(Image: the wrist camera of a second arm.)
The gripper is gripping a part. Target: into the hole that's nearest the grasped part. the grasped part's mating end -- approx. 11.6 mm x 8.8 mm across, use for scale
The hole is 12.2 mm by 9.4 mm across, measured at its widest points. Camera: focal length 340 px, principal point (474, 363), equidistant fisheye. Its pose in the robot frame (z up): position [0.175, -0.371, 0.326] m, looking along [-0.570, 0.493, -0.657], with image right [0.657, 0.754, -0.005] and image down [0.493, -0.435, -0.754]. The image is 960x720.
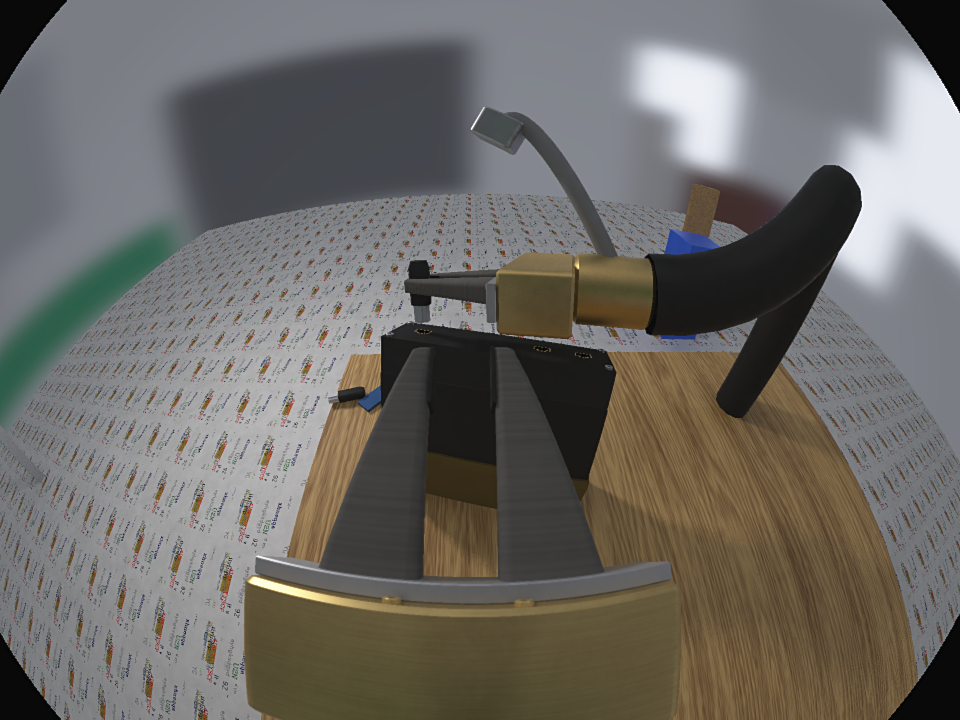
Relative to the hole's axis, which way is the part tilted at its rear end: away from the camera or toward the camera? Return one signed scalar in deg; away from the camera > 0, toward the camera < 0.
-3

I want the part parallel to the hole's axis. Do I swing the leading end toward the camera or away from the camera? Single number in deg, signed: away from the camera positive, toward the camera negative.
-3

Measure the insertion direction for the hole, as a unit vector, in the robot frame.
[0.21, -0.30, -0.93]

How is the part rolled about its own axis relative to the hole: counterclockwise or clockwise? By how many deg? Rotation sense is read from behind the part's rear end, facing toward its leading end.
Unclear from this view: probably between 13° clockwise and 22° counterclockwise. I'd look again from closer, or from another side.

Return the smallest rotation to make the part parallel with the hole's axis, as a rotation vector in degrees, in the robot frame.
[-7, 1, -2]

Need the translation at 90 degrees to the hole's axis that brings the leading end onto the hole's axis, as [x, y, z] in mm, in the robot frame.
[0.5, 0.5, 0.0]

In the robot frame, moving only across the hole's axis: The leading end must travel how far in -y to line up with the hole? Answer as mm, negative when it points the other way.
-0.5

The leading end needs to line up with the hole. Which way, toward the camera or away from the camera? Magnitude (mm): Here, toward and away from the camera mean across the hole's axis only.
Can't tell exactly from this view: probably between 6.0 mm toward and 8.0 mm away. A closer look or another angle would help.

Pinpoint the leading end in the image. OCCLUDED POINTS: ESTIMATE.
(422, 321)

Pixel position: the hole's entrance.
(423, 331)

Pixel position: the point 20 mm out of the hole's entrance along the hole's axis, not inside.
(424, 308)

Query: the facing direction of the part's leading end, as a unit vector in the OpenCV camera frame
[0.03, 0.92, 0.40]

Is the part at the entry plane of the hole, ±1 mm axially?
No

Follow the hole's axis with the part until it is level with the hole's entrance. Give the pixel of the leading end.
(422, 331)

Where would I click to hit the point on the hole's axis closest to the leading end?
(423, 321)

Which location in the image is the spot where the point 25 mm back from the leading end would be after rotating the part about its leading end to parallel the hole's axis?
(424, 292)
